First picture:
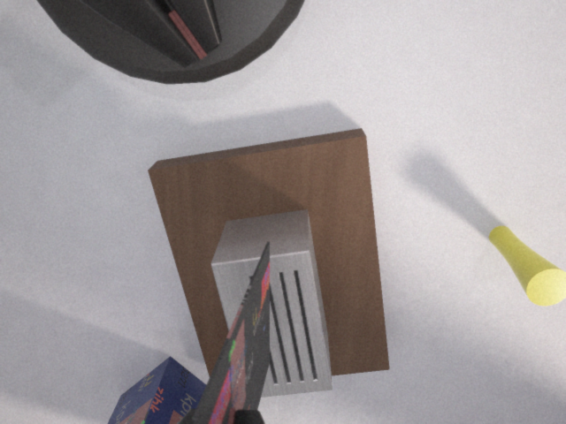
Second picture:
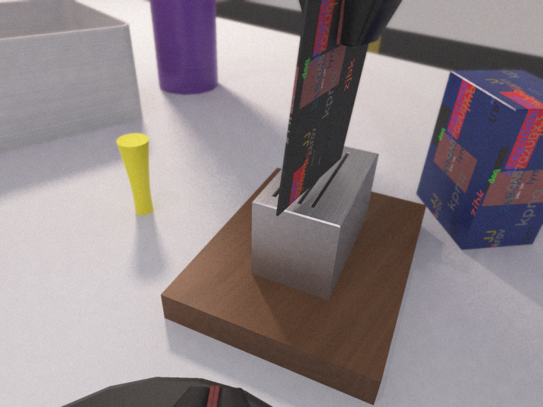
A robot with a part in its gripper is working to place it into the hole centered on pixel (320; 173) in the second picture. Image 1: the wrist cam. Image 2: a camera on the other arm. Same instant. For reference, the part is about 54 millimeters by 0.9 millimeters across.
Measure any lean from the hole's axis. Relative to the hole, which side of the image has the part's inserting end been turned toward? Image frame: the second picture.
Left
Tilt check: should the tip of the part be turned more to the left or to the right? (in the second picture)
right
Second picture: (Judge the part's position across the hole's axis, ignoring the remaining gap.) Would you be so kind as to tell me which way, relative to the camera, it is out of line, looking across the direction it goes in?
Toward the camera
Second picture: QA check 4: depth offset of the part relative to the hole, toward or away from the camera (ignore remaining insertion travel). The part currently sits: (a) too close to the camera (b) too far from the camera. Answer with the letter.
a
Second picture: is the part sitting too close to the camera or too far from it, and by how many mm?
too close to the camera, 15.1 mm
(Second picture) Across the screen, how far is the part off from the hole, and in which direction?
3.3 mm to the left
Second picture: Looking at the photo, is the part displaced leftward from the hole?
Yes
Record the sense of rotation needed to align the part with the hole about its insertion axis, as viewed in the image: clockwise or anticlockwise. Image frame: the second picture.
anticlockwise
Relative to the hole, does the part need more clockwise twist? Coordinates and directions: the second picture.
No.
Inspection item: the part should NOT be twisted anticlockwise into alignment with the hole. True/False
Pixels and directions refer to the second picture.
False
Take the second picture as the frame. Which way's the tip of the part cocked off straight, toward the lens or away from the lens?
Away
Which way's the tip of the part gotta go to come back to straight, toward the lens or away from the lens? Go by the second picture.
Toward
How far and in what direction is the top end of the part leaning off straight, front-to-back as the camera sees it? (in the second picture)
5° toward the camera
